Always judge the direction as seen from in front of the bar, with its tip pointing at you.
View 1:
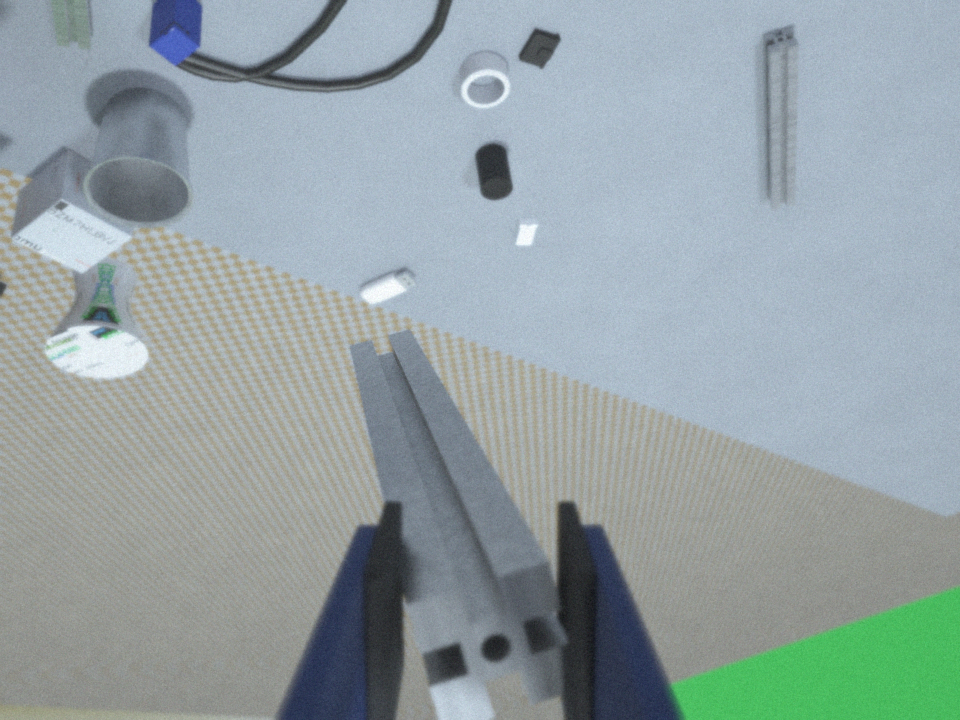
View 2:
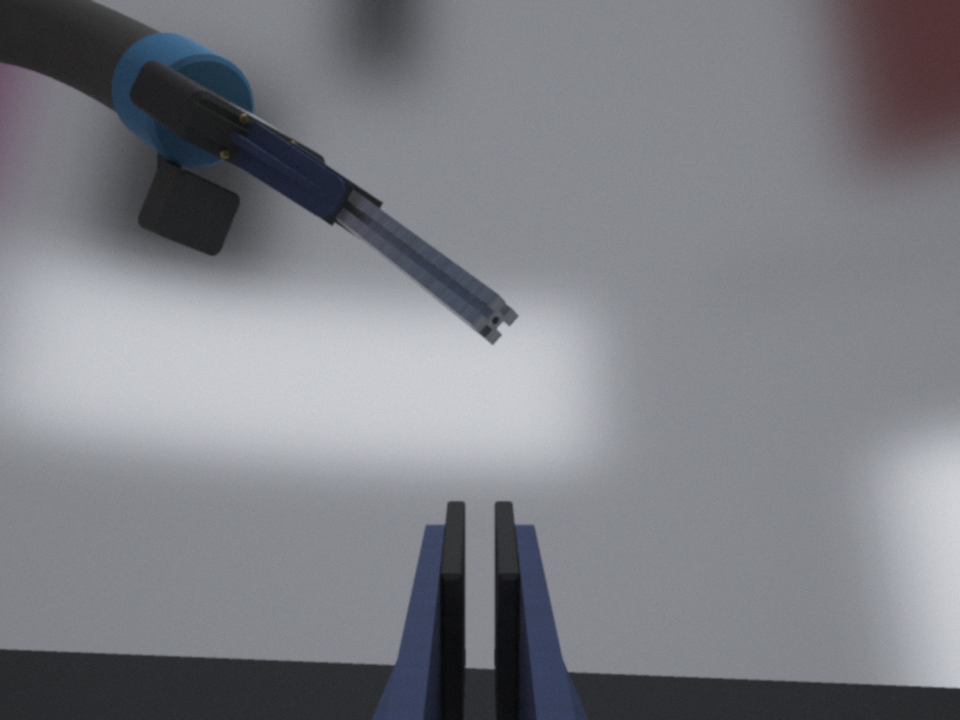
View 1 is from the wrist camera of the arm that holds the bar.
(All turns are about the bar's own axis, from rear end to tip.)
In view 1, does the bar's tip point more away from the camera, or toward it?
Away
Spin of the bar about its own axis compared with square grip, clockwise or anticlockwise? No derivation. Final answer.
Clockwise
